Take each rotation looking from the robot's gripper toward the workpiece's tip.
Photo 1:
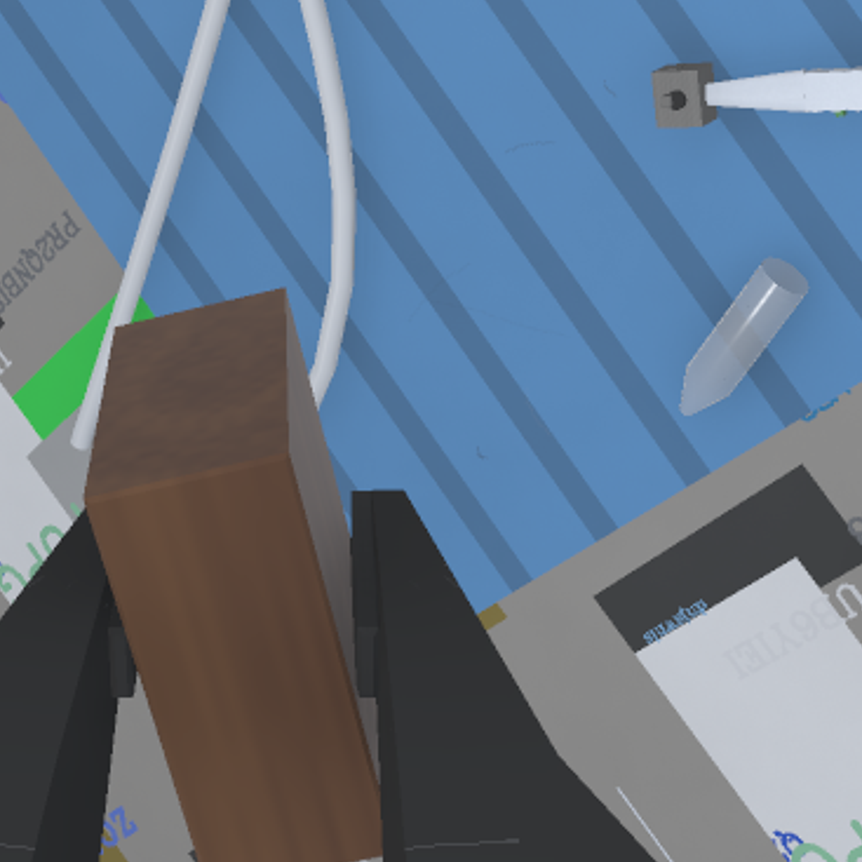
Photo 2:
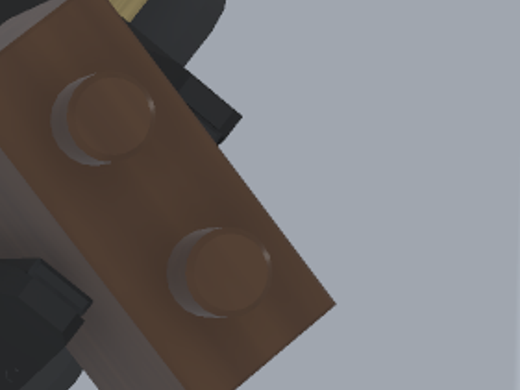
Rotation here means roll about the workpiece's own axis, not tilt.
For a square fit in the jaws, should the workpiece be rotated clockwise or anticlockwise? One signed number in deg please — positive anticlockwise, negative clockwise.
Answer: -14

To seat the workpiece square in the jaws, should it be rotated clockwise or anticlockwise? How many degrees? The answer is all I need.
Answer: 14 deg clockwise

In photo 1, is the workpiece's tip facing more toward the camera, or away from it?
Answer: Away
